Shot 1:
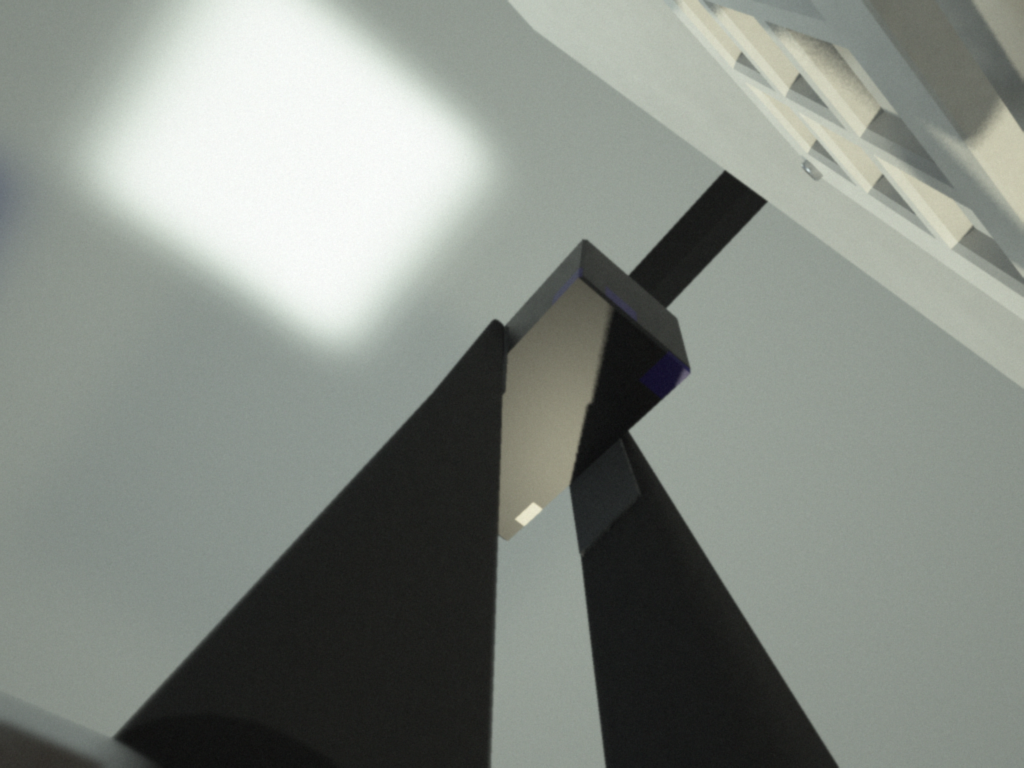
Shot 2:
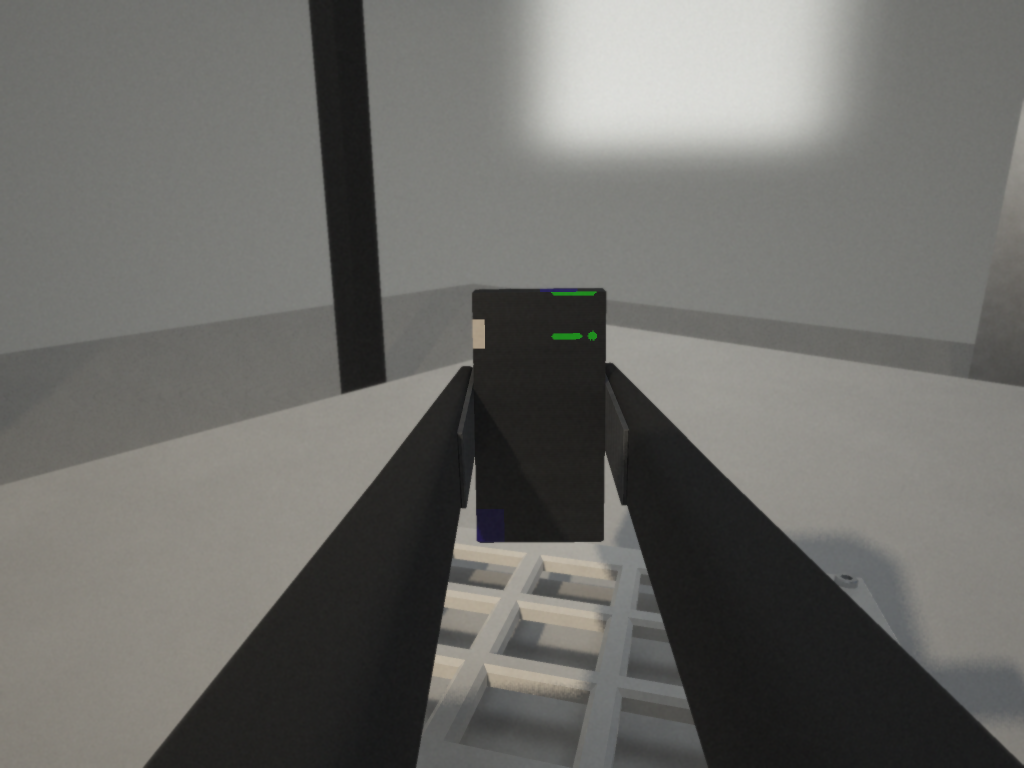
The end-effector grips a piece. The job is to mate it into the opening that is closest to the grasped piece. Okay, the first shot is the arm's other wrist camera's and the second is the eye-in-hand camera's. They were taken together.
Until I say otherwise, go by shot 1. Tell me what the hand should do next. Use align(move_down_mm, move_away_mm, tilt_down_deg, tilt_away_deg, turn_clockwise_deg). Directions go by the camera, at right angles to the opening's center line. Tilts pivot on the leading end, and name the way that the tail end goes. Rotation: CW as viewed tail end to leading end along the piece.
align(1.2, 0.6, -2, -2, 14)
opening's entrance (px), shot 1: (854, 100)
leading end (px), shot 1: (635, 299)
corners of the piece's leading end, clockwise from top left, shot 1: (587, 239), (677, 318), (690, 367), (583, 276)
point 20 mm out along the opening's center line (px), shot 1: (737, 212)
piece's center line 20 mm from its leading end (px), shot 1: (549, 386)
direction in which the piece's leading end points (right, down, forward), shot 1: [0.63, -0.66, -0.40]
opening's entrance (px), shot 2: (525, 710)
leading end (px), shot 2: (538, 521)
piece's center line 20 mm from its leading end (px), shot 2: (537, 414)
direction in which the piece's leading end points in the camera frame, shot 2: [0.01, 0.99, 0.15]
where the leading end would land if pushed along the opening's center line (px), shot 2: (532, 711)
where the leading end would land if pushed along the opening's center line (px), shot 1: (849, 93)

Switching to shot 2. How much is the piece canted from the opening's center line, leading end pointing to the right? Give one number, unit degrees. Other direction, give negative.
+2

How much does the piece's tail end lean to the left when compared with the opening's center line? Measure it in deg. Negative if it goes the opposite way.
+2

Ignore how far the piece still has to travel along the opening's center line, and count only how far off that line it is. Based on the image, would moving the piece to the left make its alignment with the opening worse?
No

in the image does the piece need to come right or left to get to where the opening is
left

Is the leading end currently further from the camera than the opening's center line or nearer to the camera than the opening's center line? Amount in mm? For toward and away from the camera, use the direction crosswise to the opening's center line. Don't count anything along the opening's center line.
0 mm
